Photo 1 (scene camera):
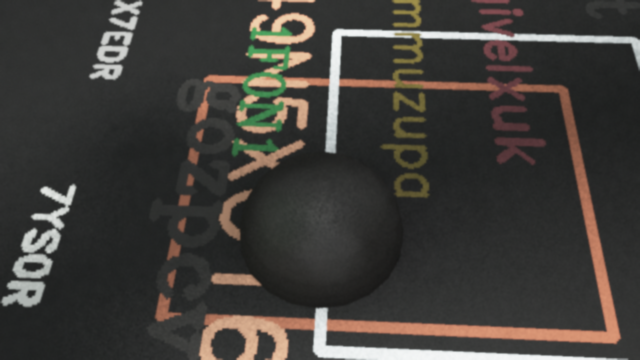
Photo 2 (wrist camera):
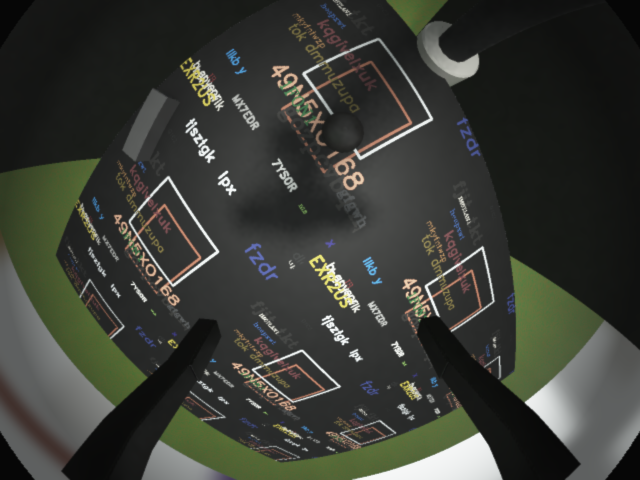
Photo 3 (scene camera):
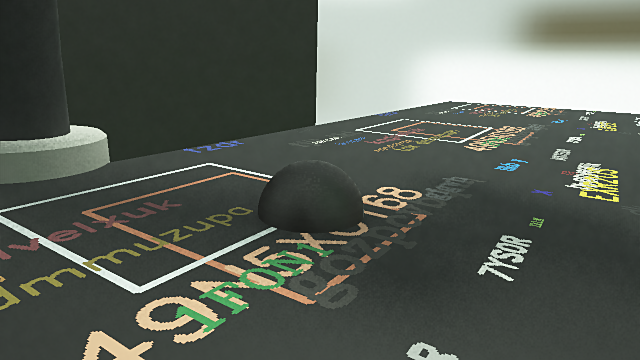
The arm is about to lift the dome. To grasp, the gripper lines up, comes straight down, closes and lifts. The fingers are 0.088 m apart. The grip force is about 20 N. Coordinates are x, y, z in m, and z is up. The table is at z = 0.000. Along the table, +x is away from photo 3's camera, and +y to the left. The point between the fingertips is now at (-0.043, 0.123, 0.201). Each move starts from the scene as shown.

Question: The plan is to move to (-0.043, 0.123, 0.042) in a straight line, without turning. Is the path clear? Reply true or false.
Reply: true

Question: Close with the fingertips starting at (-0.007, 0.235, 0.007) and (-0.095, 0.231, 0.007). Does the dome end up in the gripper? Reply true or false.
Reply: true

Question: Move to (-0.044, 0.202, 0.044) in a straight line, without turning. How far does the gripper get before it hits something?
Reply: All the way
